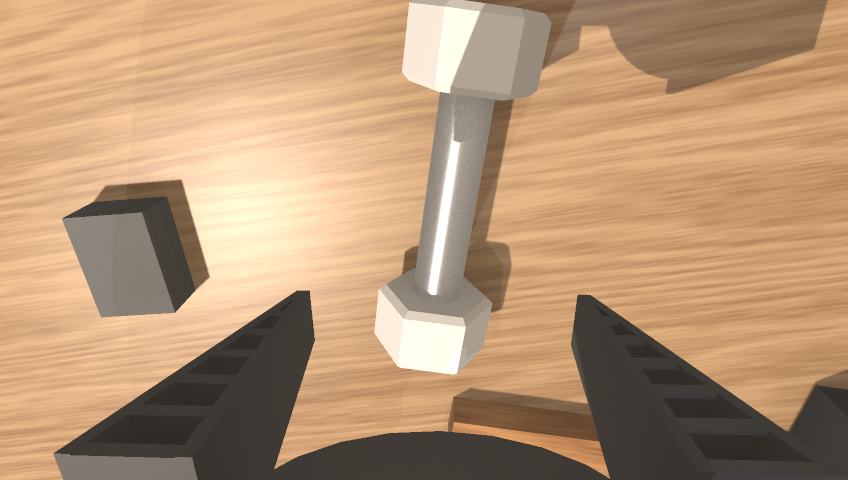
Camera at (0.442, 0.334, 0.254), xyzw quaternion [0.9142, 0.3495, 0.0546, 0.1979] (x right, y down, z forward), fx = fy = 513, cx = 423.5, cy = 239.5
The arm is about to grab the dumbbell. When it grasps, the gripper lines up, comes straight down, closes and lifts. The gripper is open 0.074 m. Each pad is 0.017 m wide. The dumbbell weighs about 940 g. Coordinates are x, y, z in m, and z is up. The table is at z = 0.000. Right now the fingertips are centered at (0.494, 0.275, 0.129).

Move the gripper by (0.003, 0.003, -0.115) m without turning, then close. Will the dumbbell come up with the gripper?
Yes
